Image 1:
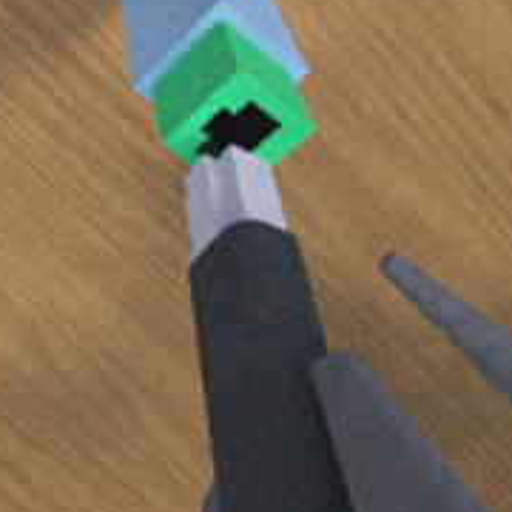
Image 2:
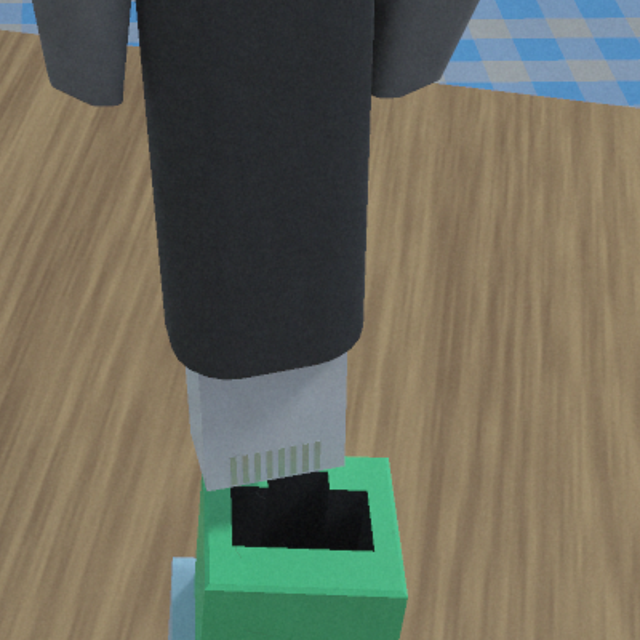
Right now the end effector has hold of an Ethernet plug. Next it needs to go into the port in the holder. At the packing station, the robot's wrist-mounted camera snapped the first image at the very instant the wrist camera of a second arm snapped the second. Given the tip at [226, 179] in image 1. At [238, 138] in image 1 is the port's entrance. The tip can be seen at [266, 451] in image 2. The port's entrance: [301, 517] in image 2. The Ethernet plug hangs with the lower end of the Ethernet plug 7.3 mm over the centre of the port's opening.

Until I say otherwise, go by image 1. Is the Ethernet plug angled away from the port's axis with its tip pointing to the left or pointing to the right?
Right
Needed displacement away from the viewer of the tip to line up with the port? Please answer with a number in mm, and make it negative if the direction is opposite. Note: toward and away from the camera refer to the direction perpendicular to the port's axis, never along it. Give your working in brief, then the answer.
Image 1: tip at [226, 179], port at [238, 138]
Image 2: tip at [266, 451], port at [301, 517]
Let g be the gap along the axis, d the offset away from image 1's camera, and s the offset to the right in image 1
s ≈ -3.3 mm
In image 1 it looks 5.2 mm out along the axis: 0.57 g + 0.82 d + 0.02 s = 5.2
In image 2 it looks 5.1 mm out along the axis: 0.68 g - 0.67 d - 0.29 s = 5.1
Solving: g = 7.4 mm, d = 1.3 mm
So: -1.3
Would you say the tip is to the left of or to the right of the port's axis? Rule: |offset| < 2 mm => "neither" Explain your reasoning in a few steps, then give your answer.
Tip at [226, 179], port at [238, 138]
Gap along the axis ≈ 7.3 mm
Pushed straight in, it lands at [218, 150]
Its miss has a component of 22.4 px to the left
Scale that way ≈ 6.72 px/mm
Offset = 22.4 / 6.72 = 3.3 mm
So: Left
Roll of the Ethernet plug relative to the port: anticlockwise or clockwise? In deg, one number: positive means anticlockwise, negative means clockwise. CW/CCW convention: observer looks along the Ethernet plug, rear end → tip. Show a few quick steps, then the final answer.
Across its tip, its midline runs from [200, 168] to [251, 190]
Matched to the port, that would run from [204, 164] to [247, 193]
So it's rolled about 12° anticlockwise
So: 12
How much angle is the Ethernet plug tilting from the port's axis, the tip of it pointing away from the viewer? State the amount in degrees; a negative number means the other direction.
-6
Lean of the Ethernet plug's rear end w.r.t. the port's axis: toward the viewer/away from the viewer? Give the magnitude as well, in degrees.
6° away
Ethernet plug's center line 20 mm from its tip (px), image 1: [248, 288]
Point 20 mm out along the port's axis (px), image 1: [264, 222]
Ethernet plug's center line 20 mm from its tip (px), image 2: [261, 276]
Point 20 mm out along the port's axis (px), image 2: [323, 344]
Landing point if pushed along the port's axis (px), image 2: [260, 510]
